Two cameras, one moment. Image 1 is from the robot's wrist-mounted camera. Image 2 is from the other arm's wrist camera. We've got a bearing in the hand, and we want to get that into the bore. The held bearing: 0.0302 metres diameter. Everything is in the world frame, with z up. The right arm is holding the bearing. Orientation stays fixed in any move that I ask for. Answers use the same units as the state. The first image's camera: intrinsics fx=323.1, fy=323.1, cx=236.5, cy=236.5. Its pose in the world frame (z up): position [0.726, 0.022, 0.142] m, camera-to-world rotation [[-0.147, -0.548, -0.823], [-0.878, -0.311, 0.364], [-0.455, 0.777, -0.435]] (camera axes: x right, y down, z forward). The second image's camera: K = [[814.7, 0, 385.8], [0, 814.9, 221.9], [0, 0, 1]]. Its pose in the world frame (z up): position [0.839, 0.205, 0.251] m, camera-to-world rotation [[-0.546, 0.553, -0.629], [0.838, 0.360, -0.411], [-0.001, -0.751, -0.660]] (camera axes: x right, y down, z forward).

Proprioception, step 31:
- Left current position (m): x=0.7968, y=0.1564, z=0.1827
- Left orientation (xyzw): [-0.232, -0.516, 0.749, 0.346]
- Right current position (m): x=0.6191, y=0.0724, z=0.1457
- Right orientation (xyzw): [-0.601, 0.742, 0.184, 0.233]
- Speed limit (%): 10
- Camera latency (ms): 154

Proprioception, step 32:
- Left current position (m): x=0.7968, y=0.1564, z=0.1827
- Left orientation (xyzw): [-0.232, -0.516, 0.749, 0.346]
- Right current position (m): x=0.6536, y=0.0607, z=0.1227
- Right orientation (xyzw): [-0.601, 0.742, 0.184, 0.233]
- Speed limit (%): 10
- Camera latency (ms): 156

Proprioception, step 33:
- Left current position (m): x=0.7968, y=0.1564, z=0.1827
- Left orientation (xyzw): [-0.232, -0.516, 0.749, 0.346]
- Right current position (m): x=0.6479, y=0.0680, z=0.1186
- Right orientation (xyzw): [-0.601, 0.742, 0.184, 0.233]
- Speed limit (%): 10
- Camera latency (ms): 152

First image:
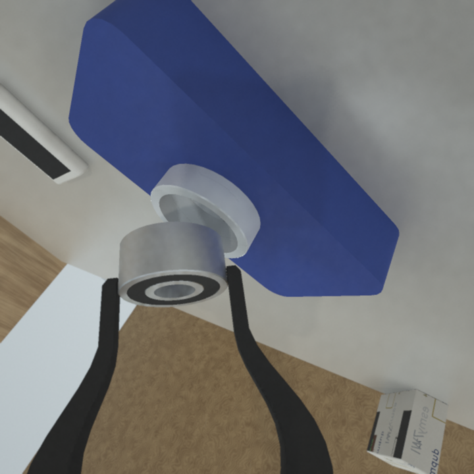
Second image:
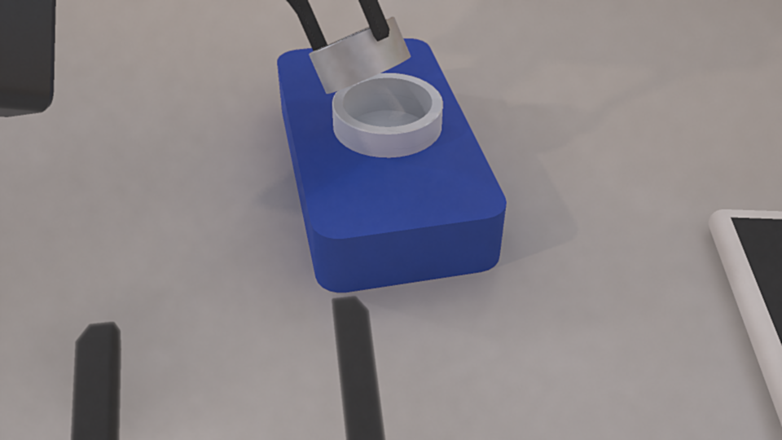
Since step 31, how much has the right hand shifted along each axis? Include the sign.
x=0.0288, y=-0.0044, z=-0.0271
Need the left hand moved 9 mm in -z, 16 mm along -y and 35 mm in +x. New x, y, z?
x=0.8318, y=0.1404, z=0.1737
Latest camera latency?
152 ms
